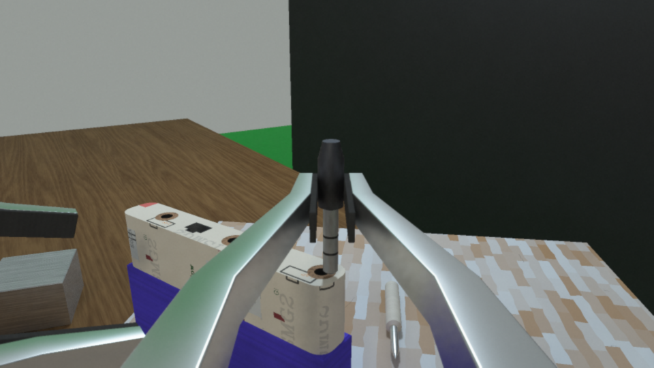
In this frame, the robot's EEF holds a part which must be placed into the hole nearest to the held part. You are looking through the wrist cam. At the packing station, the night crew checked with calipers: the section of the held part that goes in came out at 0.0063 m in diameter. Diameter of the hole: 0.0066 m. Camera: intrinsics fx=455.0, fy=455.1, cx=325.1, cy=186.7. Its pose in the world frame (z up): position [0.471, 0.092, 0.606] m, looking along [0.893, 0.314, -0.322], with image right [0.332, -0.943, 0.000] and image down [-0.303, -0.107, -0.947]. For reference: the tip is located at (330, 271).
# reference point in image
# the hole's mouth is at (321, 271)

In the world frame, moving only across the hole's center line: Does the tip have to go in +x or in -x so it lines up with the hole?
+x

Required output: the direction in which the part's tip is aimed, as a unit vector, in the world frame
[-0.01, 0.00, -1.00]

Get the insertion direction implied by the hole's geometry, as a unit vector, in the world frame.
[0.00, 0.00, -1.00]

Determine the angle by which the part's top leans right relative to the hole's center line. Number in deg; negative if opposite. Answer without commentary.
0

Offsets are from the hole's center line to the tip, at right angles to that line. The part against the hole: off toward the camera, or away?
toward the camera

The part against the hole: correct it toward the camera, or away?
away
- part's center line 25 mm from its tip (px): (330, 216)
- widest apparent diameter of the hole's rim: 15 px
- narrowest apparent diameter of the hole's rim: 8 px
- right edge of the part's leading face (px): (335, 271)
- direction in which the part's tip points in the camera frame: [0.00, 0.95, 0.32]
